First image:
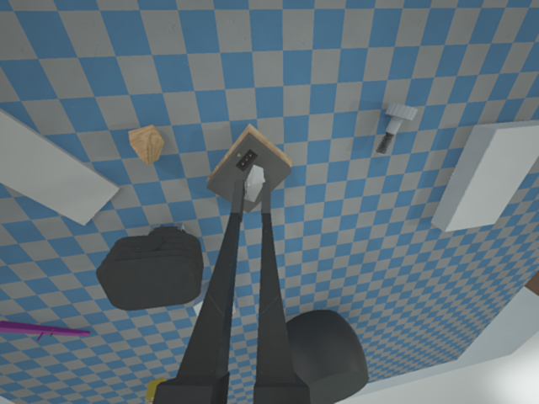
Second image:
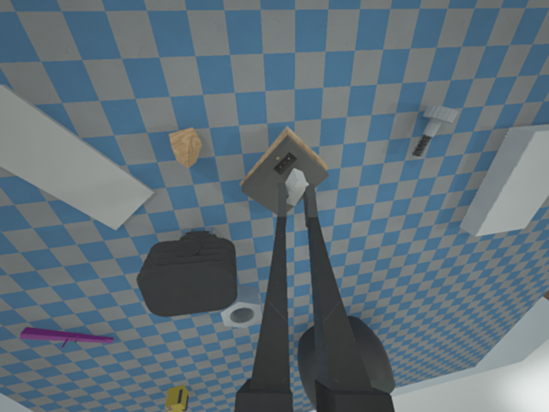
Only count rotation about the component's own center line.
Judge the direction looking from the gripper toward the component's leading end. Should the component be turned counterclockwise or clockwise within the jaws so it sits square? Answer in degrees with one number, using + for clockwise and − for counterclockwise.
-24
